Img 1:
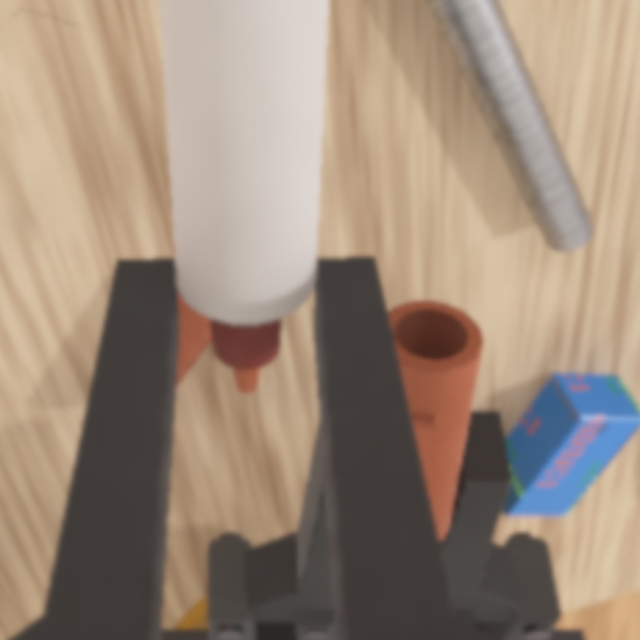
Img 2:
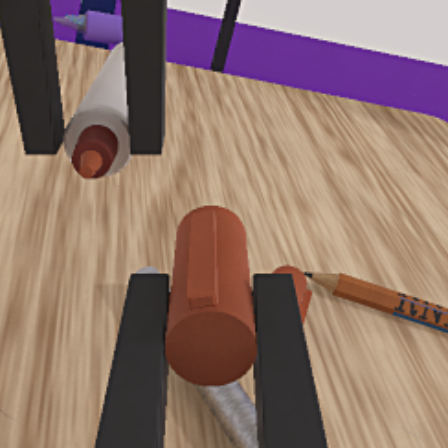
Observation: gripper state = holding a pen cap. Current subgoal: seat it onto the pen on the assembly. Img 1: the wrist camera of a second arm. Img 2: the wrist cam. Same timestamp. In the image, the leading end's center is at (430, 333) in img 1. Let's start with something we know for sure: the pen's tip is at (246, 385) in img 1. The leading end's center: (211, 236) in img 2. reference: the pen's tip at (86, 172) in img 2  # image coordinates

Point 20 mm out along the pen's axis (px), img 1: (247, 493)
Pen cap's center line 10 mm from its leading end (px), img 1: (422, 388)
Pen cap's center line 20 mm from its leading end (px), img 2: (211, 289)
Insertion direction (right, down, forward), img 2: [0.02, -0.49, 0.87]
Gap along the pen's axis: 3.1 mm
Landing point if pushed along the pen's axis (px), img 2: (211, 229)
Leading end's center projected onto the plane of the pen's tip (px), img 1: (433, 315)
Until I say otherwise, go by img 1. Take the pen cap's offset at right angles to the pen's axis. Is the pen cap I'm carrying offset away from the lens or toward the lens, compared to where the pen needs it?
It's offset away from the lens.
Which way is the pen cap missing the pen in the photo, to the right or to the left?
It's missing it to the right.
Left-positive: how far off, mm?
-21.7 mm
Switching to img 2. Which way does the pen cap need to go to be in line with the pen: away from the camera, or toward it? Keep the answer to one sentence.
It needs to go toward the camera.
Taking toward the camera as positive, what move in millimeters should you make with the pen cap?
6.4 mm
